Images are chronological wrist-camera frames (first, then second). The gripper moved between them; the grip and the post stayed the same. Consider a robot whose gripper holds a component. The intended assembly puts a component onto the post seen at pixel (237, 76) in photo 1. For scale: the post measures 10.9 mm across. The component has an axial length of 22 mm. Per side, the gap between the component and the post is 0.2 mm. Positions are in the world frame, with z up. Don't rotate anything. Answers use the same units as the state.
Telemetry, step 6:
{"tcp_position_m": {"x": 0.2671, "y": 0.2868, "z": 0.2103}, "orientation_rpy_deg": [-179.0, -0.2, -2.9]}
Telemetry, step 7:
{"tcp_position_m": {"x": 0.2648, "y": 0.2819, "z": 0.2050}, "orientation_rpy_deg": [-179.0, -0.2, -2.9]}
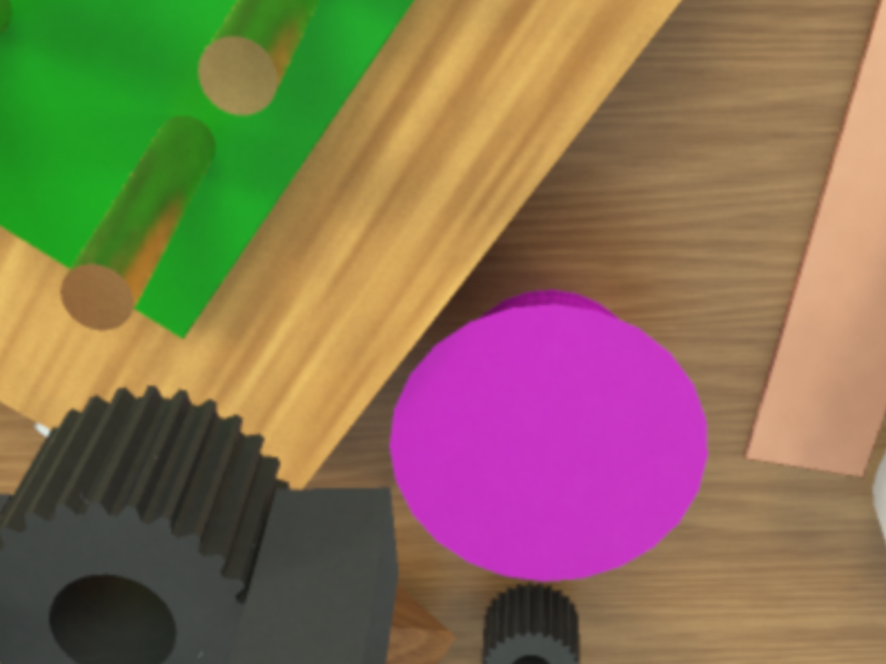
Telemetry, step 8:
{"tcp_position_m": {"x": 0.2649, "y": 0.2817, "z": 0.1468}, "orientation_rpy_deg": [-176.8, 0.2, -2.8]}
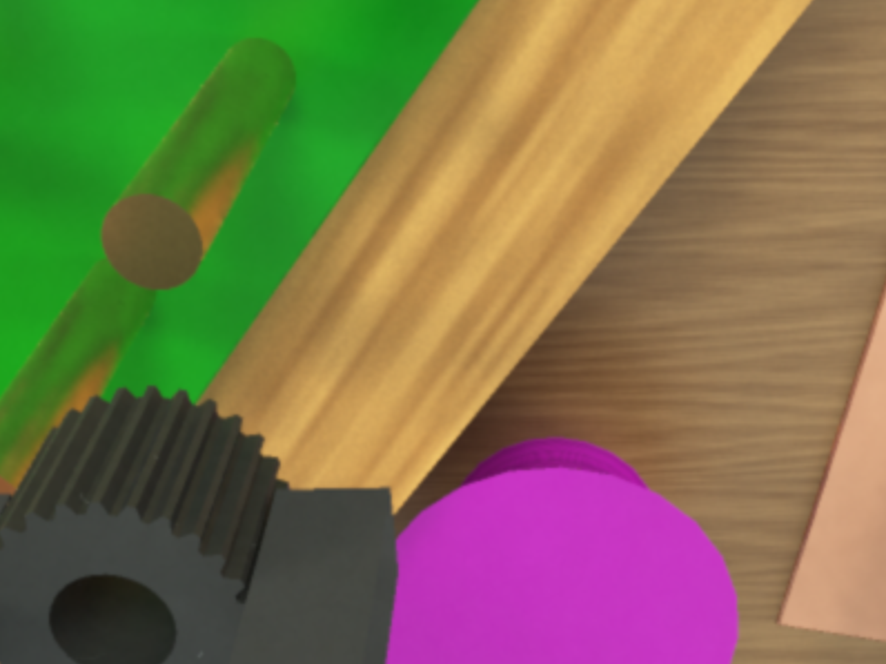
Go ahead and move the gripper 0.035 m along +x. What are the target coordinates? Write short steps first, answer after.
Now at {"x": 0.2649, "y": 0.2817, "z": 0.1468}
Move by {"x": 0.0350, "y": 0.0000, "z": 0.0000}
x: 0.2649 + 0.0350 = 0.2999
y: 0.2817 + 0.0000 = 0.2817
z: 0.1468 + 0.0000 = 0.1468
So: {"x": 0.2999, "y": 0.2817, "z": 0.1468}
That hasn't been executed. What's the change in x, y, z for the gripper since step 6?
{"x": -0.0022, "y": -0.0051, "z": -0.0635}
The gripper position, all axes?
{"x": 0.2649, "y": 0.2817, "z": 0.1468}
